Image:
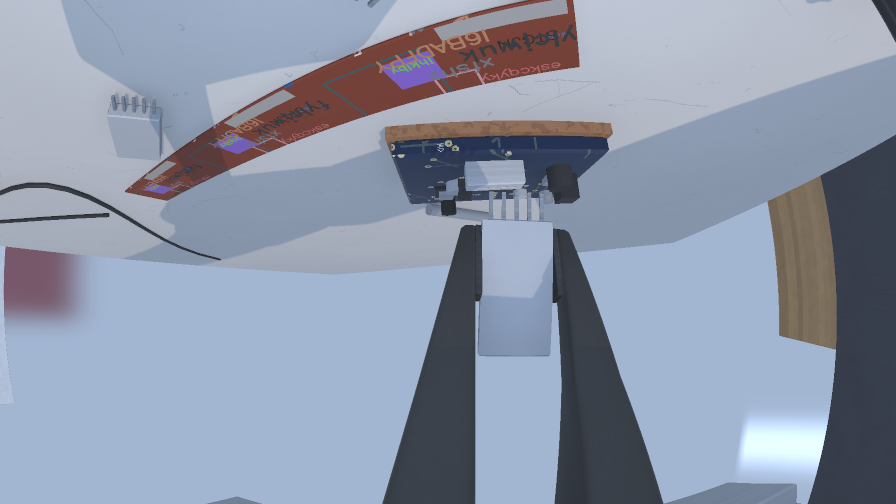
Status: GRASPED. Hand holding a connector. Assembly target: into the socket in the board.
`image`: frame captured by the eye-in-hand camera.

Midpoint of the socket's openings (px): (495, 187)
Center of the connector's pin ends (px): (516, 192)
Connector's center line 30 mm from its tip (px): (513, 346)
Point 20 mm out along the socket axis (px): (501, 260)
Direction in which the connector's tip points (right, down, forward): [0.04, -0.99, 0.12]
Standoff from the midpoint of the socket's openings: 8.9 mm
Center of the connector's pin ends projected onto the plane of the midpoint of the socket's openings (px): (511, 151)
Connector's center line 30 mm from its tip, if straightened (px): (528, 345)
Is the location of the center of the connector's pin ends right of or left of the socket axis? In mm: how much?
Right, 4.7 mm
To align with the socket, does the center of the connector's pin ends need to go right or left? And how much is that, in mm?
Left, 4.7 mm
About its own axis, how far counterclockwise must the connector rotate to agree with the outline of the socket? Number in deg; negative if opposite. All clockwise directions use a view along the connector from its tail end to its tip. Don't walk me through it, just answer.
-2
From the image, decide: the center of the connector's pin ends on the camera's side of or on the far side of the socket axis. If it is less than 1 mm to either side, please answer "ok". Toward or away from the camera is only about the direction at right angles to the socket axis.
Camera's side
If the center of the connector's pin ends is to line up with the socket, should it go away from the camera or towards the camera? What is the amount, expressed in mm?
Away, 24.9 mm
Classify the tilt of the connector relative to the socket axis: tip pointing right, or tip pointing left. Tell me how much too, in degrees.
Right, 5°
